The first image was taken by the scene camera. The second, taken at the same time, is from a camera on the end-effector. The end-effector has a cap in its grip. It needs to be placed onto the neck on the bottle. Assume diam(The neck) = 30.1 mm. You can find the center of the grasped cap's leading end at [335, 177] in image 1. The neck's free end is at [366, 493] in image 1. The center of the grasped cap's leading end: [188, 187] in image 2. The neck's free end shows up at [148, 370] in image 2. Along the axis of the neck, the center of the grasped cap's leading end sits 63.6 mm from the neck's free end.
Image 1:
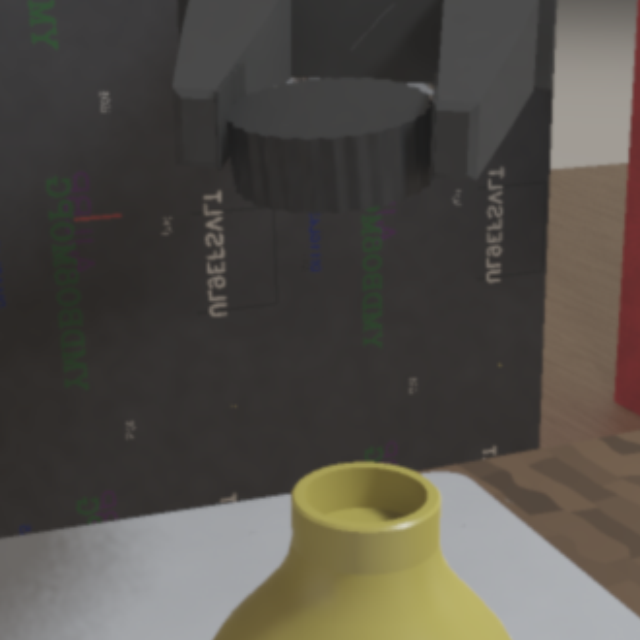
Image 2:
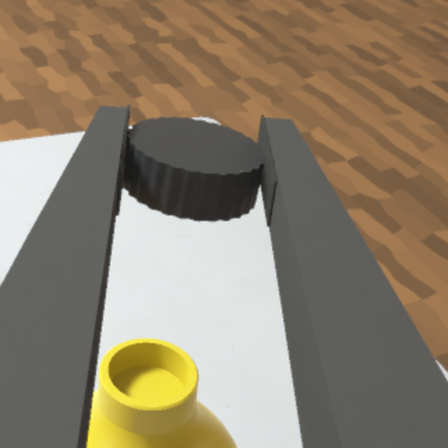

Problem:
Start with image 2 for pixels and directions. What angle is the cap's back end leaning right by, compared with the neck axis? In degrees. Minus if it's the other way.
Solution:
5
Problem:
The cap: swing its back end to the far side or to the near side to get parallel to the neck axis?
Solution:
Near side
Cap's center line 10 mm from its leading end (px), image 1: [330, 122]
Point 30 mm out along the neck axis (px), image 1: [368, 353]
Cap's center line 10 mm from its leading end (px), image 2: [194, 153]
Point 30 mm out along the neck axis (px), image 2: [155, 289]
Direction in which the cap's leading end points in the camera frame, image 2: [-0.14, 0.92, 0.35]
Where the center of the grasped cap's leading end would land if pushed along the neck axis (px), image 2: [170, 372]
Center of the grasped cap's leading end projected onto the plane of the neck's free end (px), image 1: [334, 492]
